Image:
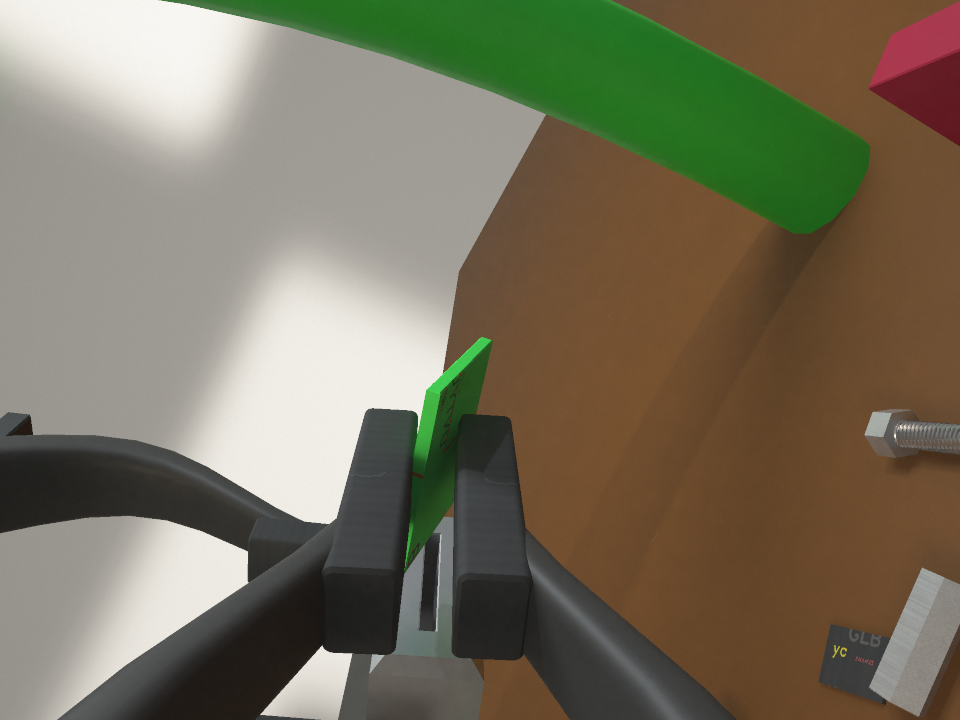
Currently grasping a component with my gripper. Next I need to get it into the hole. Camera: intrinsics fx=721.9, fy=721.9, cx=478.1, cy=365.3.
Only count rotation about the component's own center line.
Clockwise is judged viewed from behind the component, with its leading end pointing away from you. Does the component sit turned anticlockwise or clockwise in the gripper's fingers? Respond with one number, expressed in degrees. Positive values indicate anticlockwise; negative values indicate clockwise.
-20
